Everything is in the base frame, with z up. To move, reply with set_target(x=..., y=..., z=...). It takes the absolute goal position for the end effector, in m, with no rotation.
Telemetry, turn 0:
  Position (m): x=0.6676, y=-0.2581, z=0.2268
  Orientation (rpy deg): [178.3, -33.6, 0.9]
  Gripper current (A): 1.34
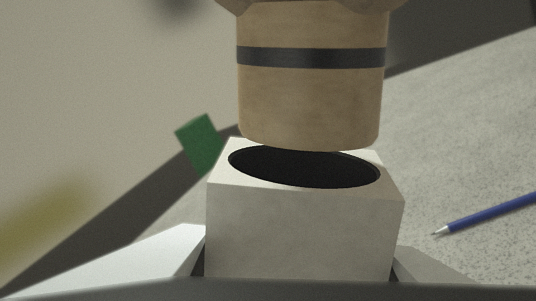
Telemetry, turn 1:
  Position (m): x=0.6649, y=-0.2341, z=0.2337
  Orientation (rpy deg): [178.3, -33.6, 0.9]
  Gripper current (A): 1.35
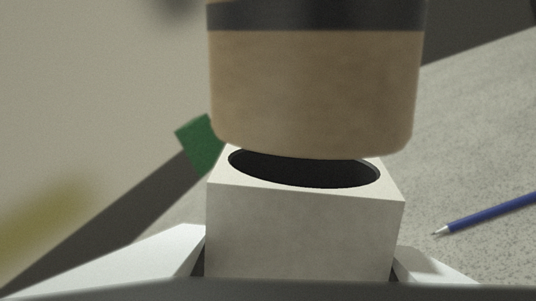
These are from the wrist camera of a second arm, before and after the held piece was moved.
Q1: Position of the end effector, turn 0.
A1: x=0.6676, y=-0.2581, z=0.2268
